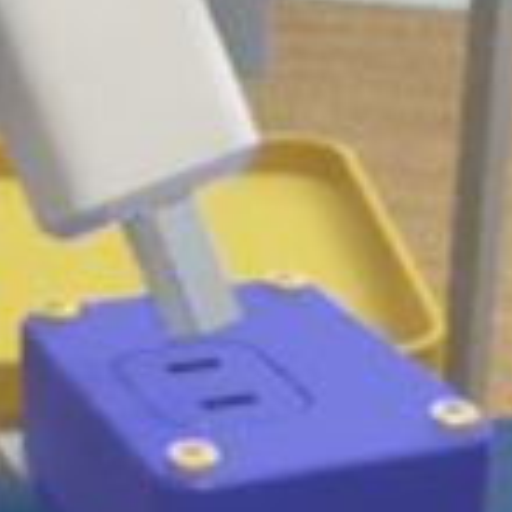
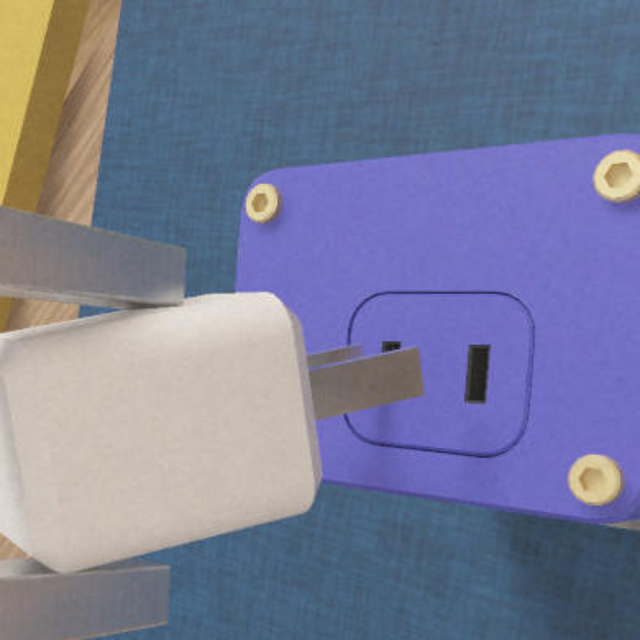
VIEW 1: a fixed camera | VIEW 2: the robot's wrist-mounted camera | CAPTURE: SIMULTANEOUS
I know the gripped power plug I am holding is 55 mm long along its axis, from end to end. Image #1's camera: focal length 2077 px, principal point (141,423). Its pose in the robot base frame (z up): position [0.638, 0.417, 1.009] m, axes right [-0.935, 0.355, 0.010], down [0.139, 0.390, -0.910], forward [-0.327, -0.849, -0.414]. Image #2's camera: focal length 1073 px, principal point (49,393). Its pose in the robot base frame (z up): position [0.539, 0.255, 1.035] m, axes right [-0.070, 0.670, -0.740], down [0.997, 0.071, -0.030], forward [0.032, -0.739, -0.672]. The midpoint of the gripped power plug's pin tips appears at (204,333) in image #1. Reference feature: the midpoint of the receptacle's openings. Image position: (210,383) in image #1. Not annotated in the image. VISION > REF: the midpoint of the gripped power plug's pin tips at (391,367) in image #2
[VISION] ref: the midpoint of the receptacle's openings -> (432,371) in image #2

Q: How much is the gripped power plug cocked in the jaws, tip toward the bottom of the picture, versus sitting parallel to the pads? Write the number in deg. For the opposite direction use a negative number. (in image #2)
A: -14
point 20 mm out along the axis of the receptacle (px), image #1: (214,241)
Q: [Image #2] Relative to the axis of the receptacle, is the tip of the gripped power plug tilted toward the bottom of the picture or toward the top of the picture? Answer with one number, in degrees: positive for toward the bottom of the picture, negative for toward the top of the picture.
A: -15
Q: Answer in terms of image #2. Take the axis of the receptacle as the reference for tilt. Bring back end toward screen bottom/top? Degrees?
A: Toward screen top, 15°
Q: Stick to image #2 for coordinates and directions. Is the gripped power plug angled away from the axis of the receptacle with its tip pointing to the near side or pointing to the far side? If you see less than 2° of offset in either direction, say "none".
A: near side
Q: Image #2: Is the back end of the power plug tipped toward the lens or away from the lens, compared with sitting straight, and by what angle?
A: Away from the lens, 25°
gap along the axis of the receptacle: 6.2 mm
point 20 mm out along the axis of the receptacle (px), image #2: (350,364)
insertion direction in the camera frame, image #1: [-0.01, 0.91, 0.41]
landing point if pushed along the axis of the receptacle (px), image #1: (203,376)
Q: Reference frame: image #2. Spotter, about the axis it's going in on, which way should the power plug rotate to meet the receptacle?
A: Clockwise
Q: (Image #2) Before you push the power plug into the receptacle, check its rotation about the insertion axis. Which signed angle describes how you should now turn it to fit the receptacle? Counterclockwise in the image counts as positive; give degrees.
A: -2°
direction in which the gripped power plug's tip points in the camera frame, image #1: [0.37, 0.92, 0.09]
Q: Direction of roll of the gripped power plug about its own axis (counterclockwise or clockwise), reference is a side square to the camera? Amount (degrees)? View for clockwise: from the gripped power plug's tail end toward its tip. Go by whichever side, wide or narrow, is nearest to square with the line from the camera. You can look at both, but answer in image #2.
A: 10° clockwise
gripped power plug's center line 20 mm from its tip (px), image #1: (148,193)
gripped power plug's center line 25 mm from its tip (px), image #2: (222,405)
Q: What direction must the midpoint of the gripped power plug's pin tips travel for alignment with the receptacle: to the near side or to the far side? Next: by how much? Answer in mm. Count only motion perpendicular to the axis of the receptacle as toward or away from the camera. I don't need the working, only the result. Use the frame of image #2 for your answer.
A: 2.5 mm to the near side
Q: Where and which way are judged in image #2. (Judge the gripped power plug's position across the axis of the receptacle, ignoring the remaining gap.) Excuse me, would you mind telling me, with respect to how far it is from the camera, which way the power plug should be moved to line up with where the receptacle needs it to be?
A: Nearer the camera
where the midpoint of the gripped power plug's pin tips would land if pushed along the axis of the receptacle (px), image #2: (414,370)
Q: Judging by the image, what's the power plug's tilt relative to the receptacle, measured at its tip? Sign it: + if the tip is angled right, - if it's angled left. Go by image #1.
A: 23°
